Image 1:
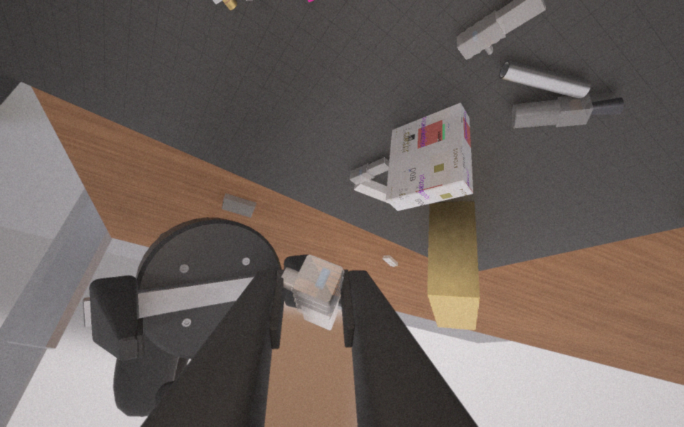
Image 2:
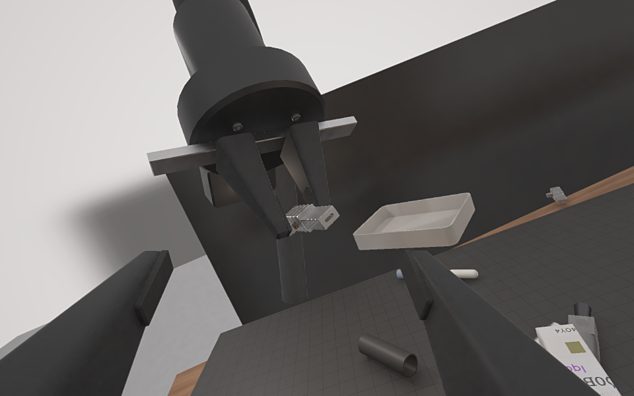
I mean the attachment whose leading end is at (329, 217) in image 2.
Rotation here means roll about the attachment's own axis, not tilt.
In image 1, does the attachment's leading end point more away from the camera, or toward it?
away

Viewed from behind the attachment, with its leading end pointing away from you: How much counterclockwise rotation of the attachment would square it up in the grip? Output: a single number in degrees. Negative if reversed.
24
